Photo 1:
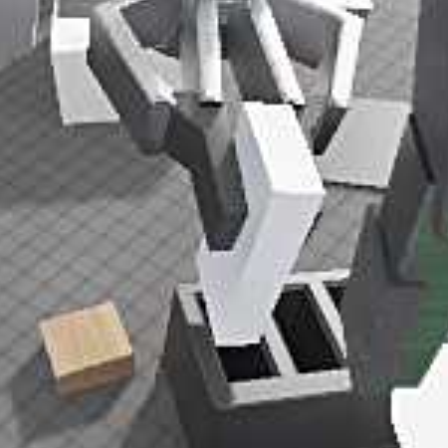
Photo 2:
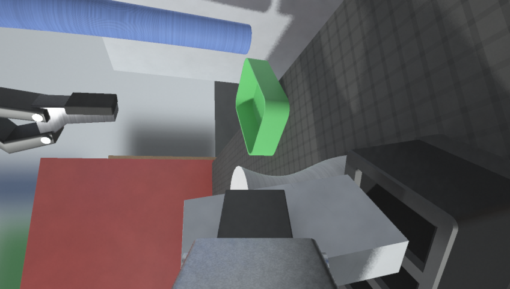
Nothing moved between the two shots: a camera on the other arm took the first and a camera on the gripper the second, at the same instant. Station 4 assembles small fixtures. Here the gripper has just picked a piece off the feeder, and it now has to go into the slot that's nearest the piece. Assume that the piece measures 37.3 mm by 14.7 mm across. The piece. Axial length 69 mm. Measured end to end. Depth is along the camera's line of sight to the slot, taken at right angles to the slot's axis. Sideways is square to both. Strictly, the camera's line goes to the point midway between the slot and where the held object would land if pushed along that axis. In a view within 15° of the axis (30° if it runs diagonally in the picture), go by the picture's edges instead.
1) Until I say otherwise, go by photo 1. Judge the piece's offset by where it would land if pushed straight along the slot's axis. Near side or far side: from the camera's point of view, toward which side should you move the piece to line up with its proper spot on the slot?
Near side
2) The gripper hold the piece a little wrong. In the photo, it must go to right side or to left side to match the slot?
Right side
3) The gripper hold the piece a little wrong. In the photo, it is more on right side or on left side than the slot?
Left side
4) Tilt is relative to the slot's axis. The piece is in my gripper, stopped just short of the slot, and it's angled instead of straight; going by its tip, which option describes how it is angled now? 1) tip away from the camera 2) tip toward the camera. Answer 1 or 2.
1
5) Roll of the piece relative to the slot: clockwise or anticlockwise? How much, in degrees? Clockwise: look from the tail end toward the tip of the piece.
clockwise, 4.1°
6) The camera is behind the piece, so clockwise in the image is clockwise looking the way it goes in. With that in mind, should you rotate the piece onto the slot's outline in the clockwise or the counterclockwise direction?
Rotate it in the counterclockwise direction.
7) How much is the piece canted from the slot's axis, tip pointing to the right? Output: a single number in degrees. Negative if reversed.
-3.9
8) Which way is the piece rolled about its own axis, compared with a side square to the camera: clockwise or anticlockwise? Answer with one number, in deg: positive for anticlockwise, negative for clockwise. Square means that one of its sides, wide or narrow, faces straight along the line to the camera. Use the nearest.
27.4
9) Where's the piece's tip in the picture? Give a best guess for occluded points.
[225, 301]
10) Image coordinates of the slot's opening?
[235, 333]
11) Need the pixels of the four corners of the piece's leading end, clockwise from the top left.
[195, 261], [234, 261], [257, 344], [215, 345]
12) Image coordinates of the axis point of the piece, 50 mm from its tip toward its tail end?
[264, 196]
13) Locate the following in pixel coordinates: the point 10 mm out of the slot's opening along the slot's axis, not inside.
[240, 314]
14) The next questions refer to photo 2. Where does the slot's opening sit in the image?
[385, 212]
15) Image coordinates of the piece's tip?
[370, 217]
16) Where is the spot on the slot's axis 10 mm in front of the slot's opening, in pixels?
[364, 217]
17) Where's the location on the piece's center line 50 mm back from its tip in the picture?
[241, 241]
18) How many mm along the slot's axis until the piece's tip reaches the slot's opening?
12.0 mm
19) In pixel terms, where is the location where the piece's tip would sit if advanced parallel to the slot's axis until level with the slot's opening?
[396, 211]
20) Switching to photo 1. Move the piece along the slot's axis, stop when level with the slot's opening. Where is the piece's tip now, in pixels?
[219, 324]
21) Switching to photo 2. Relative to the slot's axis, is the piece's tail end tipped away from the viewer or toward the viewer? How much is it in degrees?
away, 4.7°
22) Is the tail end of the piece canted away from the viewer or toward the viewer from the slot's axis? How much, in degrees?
away, 4.7°
